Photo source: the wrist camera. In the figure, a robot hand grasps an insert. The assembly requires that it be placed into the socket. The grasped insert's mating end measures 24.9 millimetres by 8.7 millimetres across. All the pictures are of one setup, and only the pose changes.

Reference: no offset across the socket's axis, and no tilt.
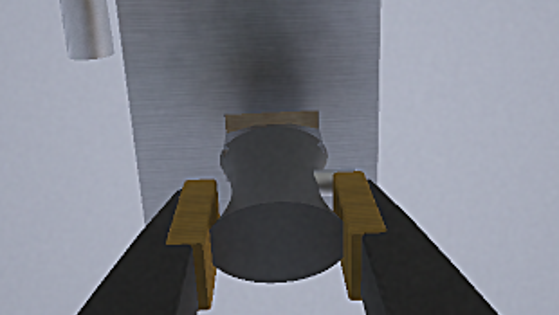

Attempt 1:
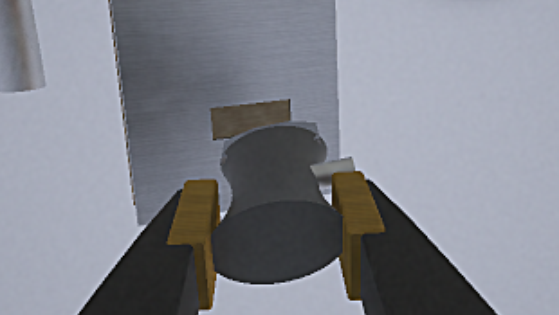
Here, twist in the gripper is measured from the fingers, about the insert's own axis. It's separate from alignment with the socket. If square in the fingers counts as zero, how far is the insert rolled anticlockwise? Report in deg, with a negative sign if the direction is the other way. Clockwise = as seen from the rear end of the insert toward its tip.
9.2
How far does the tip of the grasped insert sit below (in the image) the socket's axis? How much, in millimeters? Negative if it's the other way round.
-2.5
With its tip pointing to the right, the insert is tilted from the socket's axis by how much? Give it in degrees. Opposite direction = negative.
14.6

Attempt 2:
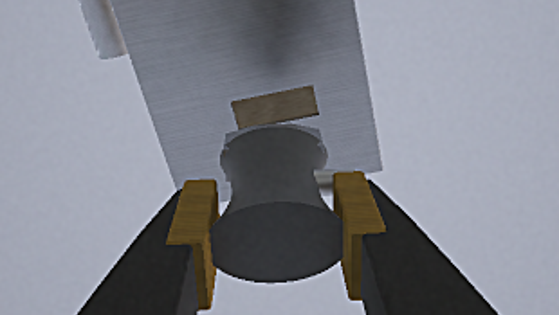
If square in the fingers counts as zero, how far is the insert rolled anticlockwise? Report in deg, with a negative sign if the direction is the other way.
0.0
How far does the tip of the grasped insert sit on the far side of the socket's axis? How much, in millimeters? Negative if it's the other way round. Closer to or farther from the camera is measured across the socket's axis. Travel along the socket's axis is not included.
-1.9
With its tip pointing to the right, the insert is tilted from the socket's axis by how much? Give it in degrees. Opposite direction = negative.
-1.6

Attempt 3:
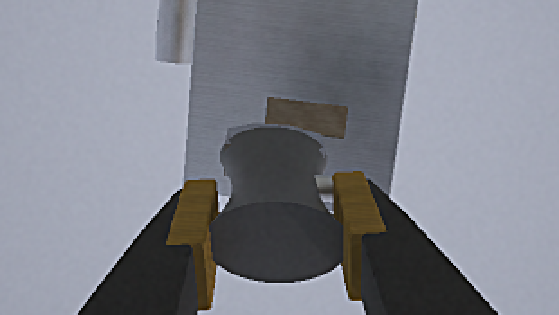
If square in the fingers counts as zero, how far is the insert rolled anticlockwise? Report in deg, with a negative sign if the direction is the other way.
-7.2
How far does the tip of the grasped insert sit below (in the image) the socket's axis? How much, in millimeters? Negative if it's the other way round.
-0.7
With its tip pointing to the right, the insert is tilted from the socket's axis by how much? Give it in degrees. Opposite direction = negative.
-9.8

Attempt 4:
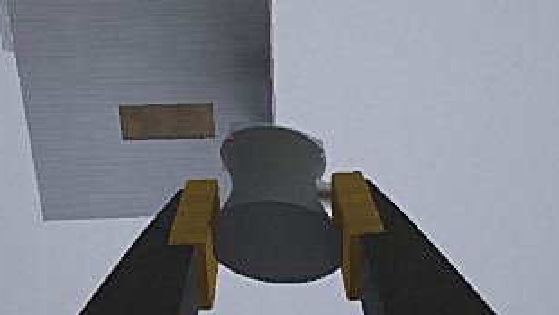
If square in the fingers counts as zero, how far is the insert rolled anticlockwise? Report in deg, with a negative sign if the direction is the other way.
-14.4
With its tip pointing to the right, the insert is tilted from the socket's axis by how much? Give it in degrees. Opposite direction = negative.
0.1

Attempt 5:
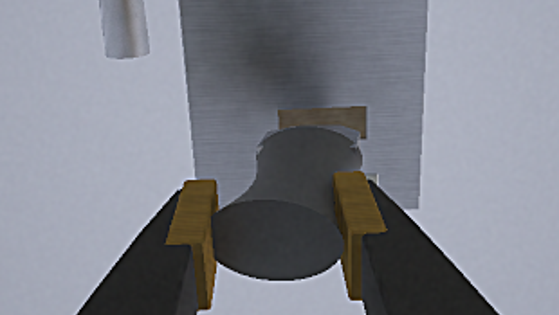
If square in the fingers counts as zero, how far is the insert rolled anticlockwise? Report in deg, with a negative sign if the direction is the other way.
2.2
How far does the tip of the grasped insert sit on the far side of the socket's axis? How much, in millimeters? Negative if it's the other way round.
-1.7
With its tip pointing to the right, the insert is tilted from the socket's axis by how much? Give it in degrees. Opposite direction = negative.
13.8

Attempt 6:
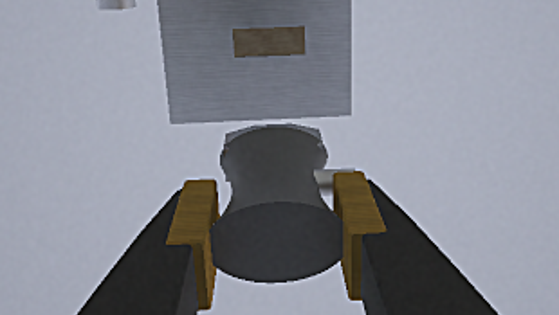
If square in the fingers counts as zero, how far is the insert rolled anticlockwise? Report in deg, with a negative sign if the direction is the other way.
0.0
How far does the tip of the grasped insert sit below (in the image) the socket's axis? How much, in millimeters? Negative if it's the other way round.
14.5
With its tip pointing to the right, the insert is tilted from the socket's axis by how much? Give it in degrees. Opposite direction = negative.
0.0

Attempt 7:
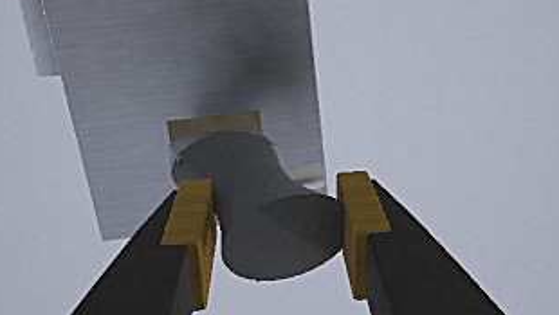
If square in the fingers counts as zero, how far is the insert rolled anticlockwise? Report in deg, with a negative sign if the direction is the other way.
-2.2
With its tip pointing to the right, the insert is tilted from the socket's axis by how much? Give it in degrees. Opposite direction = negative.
-19.9
